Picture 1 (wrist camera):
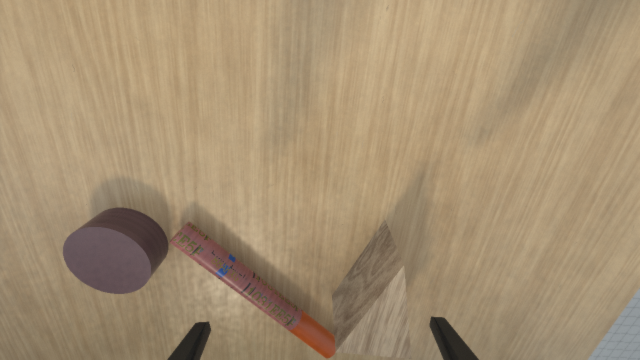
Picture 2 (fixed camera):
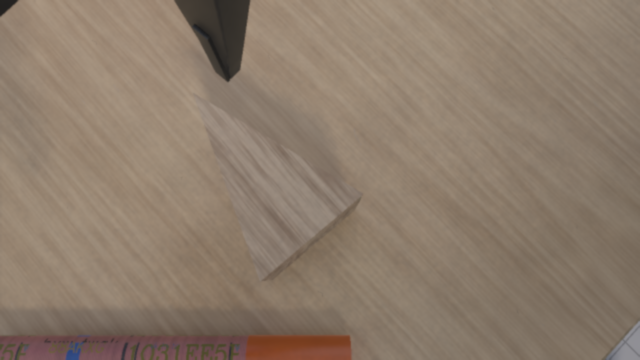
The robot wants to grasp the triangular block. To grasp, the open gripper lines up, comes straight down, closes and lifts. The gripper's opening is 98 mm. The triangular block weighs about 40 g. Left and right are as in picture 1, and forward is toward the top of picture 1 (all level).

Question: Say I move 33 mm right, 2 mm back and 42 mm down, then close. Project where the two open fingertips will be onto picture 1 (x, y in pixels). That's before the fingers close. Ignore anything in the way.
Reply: (291, 265) and (458, 262)

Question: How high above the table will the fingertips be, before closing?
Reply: 22 mm

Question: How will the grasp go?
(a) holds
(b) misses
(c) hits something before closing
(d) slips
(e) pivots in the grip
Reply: a

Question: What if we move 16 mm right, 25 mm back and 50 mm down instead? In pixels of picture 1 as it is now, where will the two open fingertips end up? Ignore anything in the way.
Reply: (268, 285) and (419, 282)

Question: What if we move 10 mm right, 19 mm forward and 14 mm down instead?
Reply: (235, 268) and (445, 264)

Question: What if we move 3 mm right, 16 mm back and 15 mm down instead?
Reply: (230, 321) and (419, 317)

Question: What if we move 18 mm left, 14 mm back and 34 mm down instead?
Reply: (202, 291) and (372, 288)
